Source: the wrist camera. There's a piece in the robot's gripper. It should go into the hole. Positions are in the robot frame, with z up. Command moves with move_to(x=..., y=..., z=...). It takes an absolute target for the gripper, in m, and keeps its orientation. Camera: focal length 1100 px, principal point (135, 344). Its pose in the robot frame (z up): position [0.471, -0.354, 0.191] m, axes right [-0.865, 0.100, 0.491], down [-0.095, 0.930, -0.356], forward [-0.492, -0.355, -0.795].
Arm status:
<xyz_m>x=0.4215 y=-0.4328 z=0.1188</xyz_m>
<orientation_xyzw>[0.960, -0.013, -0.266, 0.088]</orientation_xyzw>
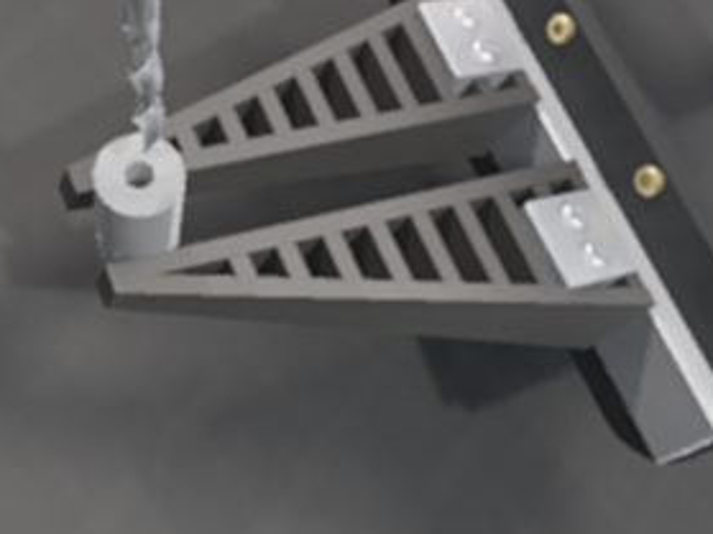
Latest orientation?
[0.960, -0.013, -0.266, 0.088]

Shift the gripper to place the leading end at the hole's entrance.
move_to(x=0.4196, y=-0.4316, z=0.1121)

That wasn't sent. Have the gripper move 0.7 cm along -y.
move_to(x=0.4215, y=-0.4398, z=0.1188)
